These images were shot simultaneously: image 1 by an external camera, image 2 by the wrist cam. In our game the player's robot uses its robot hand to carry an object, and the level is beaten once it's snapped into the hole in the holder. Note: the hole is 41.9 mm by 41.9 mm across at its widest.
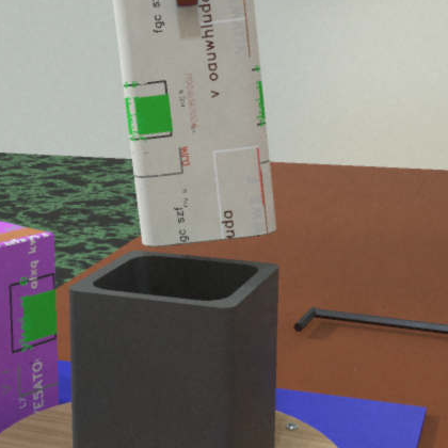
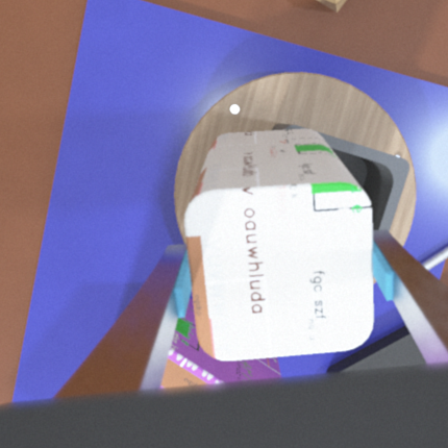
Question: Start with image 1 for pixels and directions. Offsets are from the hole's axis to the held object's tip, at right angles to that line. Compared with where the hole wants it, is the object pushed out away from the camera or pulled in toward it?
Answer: Pushed out
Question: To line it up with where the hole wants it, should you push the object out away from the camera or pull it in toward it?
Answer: Pull in
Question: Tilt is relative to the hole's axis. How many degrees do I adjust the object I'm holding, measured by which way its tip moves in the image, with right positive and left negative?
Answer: -7°
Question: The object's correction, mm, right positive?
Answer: -9 mm
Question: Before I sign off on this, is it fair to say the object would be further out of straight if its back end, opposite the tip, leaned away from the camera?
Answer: Yes
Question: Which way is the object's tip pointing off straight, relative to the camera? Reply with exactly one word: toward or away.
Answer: toward
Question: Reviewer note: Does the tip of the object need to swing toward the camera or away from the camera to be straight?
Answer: The tip needs to swing 2° away from the camera.
